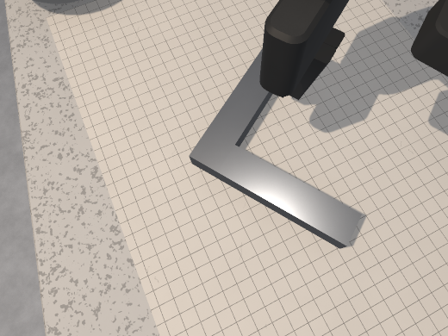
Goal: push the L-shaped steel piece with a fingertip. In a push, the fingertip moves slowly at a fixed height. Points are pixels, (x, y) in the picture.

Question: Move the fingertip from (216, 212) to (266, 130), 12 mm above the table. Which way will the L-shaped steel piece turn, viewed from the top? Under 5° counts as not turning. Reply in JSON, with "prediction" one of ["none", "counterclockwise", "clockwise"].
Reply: {"prediction": "none"}
